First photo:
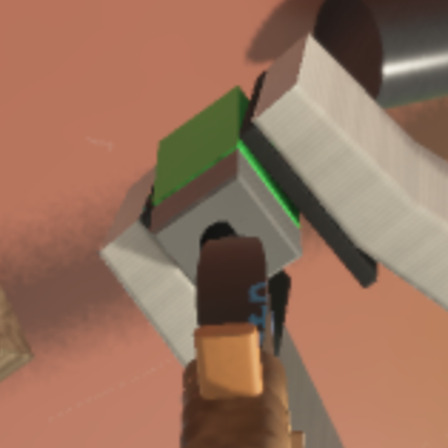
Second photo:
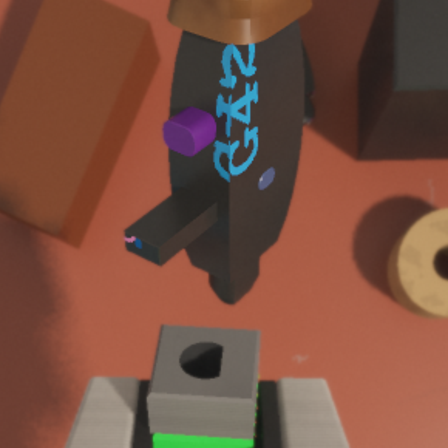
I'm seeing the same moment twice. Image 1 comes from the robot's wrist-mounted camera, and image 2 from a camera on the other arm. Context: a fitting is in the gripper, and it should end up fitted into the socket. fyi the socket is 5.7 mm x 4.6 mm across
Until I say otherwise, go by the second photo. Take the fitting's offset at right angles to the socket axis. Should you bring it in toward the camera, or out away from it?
In toward the camera
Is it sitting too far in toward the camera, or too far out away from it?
Too far out away from it
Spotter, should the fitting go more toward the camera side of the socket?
Yes
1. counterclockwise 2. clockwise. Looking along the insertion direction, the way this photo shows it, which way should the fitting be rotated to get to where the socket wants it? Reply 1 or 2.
1
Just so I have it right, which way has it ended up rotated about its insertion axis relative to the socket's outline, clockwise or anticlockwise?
Clockwise
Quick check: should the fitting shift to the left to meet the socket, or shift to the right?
It should shift to the left.
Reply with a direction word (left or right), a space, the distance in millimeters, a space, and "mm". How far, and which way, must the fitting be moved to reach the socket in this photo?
left 3 mm
